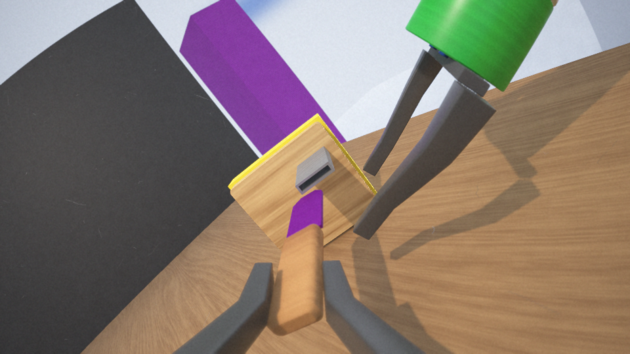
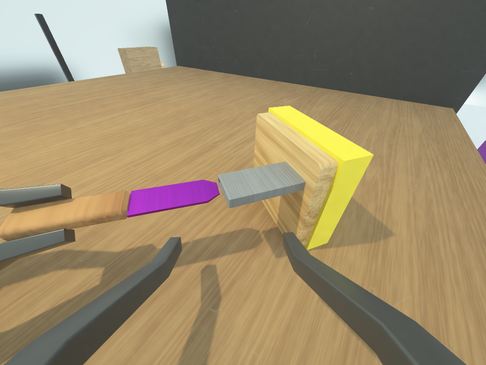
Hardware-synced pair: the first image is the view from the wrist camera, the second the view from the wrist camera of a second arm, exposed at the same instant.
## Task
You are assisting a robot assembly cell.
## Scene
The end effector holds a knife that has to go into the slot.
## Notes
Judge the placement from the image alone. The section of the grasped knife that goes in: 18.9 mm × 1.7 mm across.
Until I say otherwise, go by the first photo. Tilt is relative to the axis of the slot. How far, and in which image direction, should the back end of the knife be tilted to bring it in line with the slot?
3.0° to the right
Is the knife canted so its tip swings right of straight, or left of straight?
Right
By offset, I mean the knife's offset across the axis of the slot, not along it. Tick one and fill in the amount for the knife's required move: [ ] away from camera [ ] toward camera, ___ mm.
Toward camera, 9.1 mm
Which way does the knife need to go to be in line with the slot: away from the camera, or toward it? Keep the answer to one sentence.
It needs to go toward the camera.
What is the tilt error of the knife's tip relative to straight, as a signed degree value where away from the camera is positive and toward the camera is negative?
-2.1°
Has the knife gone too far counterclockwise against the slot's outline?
No
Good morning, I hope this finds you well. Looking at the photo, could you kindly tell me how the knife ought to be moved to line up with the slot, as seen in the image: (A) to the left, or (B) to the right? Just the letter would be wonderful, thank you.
B
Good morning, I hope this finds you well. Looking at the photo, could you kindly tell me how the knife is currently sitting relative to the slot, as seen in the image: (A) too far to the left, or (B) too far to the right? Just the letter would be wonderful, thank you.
A
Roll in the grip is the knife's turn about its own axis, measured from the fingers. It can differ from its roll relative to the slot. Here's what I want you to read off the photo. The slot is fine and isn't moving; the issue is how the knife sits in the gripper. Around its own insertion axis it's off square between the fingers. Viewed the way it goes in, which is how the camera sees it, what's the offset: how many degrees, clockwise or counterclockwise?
31.2 degrees counterclockwise
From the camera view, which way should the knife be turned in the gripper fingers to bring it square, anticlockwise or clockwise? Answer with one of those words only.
clockwise
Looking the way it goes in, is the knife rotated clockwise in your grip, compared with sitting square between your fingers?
No
